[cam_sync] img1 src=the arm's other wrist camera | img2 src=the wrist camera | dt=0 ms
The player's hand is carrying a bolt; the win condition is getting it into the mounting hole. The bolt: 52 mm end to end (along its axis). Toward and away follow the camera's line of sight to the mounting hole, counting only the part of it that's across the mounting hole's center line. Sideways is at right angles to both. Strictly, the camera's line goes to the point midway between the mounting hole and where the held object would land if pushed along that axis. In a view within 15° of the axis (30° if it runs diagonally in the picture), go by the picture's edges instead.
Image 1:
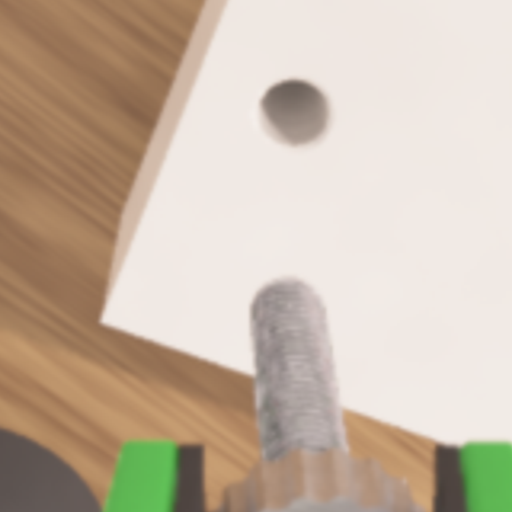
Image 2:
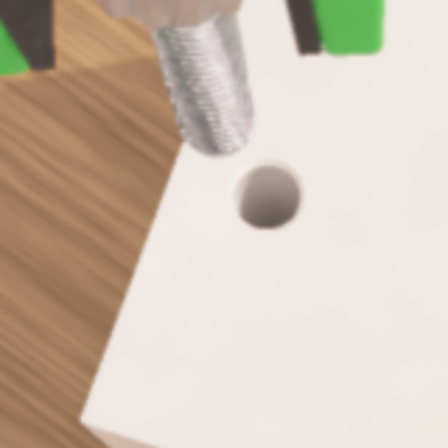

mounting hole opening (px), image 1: (293, 114)
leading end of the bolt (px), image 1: (287, 309)
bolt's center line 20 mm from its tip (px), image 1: (298, 403)
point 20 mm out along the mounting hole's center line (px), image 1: (292, 179)
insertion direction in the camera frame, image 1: [0.00, -0.45, 0.90]
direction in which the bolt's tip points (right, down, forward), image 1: [-0.06, -0.44, 0.89]
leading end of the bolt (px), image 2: (217, 123)
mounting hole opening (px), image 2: (266, 195)
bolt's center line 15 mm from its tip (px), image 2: (204, 66)
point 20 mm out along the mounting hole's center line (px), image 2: (246, 140)
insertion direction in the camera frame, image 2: [-0.02, 0.16, 0.99]
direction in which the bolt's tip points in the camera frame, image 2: [-0.08, 0.17, 0.98]
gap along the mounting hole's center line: 41 mm
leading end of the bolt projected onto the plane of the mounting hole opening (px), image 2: (264, 239)
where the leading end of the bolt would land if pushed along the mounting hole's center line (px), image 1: (289, 159)
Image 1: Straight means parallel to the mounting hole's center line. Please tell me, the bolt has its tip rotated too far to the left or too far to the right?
Too far to the left.
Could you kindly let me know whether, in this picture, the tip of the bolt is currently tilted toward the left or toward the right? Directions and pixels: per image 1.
The tip is tilted toward the left.
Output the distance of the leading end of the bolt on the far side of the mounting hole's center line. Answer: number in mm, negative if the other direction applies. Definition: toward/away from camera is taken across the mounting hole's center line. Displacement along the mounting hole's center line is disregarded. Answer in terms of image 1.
+6
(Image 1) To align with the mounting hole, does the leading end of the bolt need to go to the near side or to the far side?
near side
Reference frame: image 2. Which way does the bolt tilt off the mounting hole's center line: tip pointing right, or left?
left
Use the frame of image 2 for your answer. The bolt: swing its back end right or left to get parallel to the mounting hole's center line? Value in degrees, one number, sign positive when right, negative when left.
-3
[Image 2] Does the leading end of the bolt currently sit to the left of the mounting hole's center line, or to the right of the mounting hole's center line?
left
